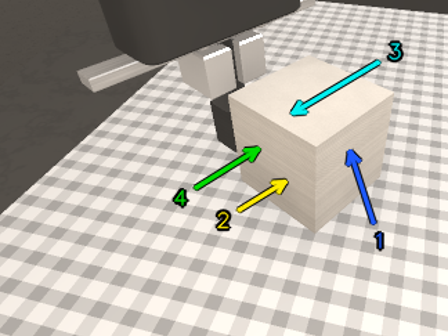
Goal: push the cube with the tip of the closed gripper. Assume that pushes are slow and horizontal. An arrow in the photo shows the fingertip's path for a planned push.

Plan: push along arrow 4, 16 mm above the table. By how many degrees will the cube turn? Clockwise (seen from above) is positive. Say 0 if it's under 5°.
27

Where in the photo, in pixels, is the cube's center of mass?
(311, 140)

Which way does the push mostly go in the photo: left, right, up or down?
right

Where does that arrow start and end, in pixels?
From (196, 187) to (257, 149)
